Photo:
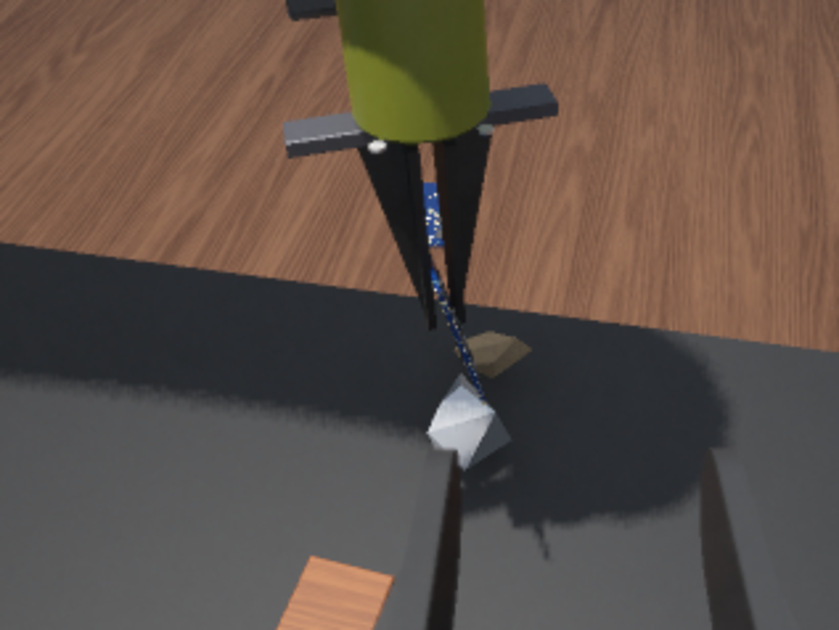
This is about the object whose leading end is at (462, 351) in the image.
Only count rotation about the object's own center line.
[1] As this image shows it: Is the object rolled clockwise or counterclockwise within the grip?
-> counterclockwise
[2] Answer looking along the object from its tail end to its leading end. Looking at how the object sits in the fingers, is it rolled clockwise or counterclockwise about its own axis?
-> clockwise
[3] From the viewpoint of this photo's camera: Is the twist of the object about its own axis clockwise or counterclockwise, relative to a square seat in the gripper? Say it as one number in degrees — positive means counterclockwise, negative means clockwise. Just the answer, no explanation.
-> 12
